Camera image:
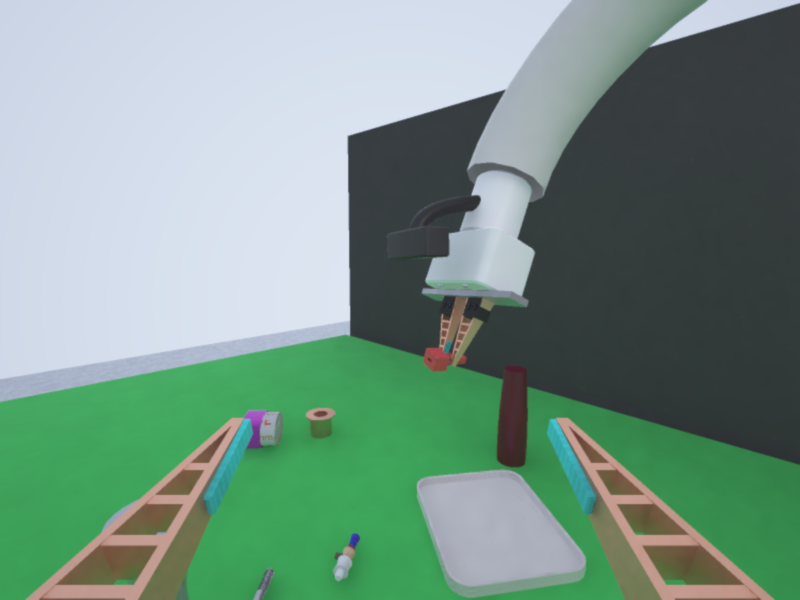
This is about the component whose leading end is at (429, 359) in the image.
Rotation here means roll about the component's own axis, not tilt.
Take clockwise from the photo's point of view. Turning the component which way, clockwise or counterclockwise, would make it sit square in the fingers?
Counterclockwise
